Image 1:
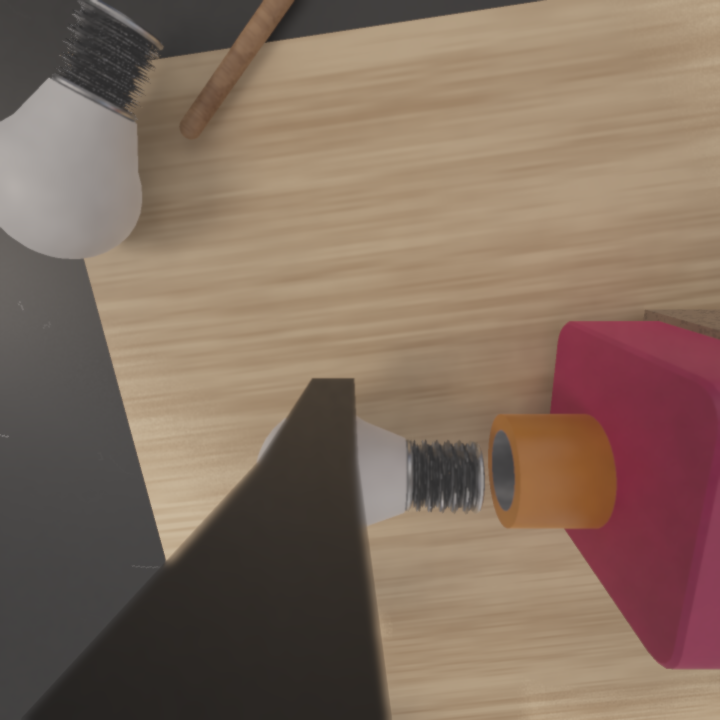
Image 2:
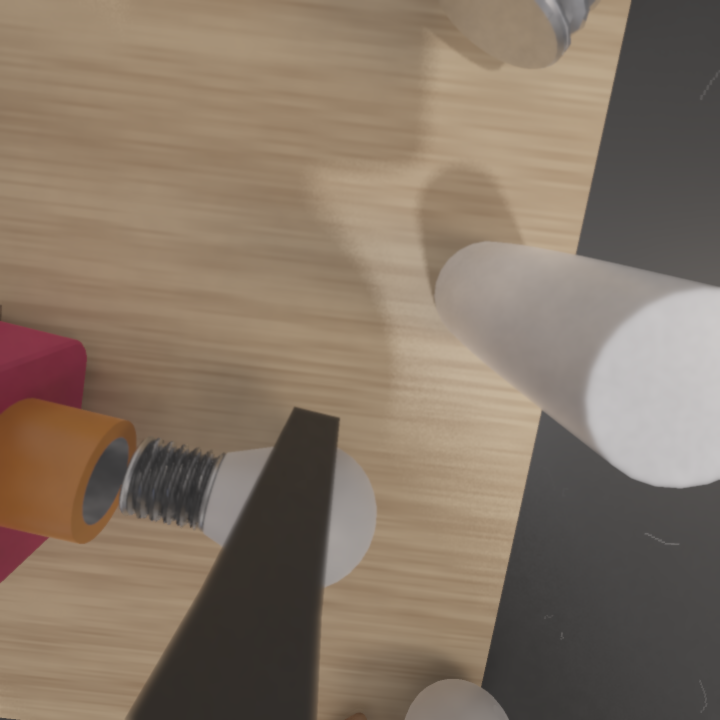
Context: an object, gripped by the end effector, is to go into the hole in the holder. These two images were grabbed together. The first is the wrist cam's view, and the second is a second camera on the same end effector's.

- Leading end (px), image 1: x=477, y=477
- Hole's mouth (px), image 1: x=502, y=469
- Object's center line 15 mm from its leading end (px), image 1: x=412, y=475
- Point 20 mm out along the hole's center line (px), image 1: x=415, y=469
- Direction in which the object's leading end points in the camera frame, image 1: [1.00, 0.02, -0.03]
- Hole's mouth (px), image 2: x=107, y=480
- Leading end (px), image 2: x=136, y=474
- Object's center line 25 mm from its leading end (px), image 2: x=254, y=500
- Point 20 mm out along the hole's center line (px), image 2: x=202, y=502
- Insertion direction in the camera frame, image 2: [-0.97, -0.24, -0.04]
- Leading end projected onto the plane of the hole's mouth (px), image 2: x=111, y=468
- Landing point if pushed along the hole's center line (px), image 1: x=500, y=477

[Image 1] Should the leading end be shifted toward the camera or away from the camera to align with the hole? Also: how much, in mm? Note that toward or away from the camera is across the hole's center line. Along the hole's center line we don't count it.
2 mm toward

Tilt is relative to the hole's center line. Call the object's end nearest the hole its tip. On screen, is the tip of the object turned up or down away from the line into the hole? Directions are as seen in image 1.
down

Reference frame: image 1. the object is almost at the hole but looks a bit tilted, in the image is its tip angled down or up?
its tip is angled down.

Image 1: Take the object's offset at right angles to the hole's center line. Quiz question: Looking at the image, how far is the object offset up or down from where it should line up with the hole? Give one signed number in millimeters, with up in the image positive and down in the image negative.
-2 mm

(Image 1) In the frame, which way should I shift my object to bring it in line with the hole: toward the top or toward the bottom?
top

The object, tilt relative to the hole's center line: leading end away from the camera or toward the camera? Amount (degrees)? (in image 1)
1° toward

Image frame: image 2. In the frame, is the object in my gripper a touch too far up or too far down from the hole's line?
up

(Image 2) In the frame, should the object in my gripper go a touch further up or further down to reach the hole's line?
down
